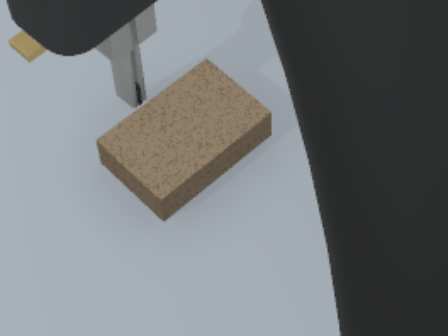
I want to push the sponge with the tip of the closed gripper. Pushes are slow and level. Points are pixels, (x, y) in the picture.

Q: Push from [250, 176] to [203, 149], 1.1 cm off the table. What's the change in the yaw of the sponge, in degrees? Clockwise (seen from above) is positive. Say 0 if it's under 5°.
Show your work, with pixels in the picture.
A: In the picture, it goes mostly left.
The center of mass is at [185, 137].
The push's line passes through the center of mass.
Pushing left, through the center of mass, slides it with almost no turn.
Answer: 0
